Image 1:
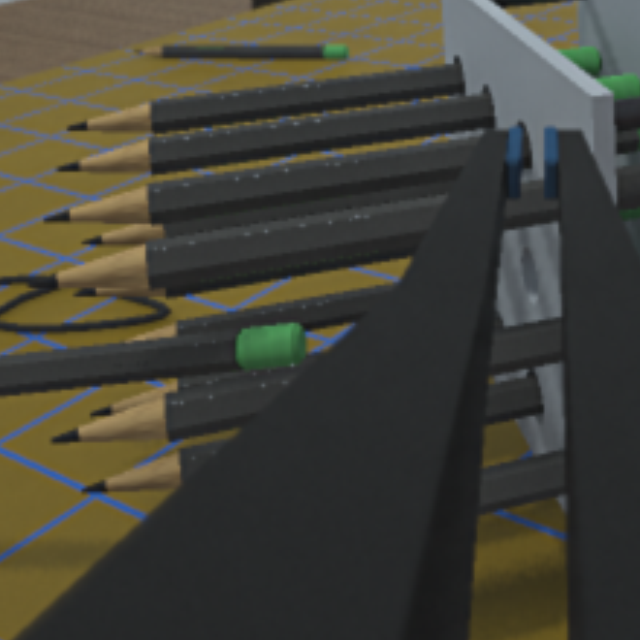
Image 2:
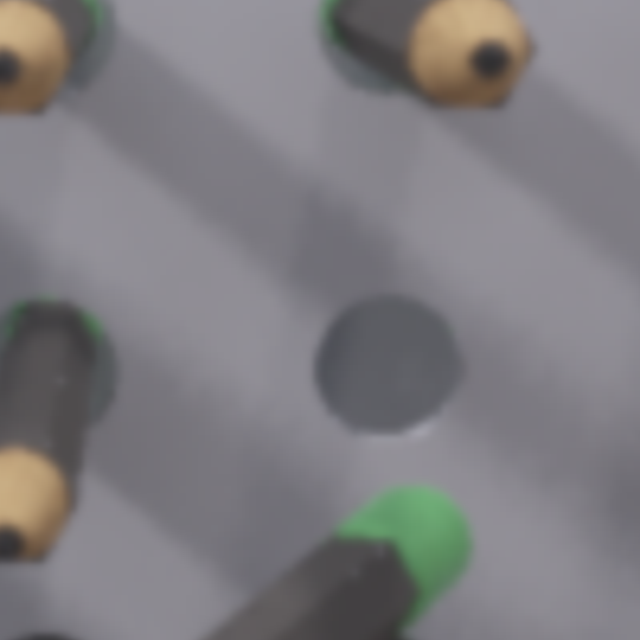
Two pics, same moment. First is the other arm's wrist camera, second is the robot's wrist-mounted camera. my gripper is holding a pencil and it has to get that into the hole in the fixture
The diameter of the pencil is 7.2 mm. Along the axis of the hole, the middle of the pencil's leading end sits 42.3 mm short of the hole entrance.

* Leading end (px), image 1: [302, 343]
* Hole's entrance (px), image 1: [529, 275]
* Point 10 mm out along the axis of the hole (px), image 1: [477, 284]
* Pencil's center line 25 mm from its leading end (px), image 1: [167, 358]
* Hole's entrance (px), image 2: [388, 368]
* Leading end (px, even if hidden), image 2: [419, 537]
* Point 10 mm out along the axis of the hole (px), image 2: [397, 385]
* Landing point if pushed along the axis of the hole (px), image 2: [378, 444]
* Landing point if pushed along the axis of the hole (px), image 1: [529, 300]
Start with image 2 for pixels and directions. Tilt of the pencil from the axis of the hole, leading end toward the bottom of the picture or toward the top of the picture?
Up
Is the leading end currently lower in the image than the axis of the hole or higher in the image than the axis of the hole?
Lower
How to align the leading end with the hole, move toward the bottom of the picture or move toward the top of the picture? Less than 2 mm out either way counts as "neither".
Up
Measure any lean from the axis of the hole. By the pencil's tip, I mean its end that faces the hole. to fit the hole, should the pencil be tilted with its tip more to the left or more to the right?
left
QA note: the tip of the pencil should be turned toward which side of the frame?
Left
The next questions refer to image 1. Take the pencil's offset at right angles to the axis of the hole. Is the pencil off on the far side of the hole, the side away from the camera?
Yes
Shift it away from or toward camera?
Toward
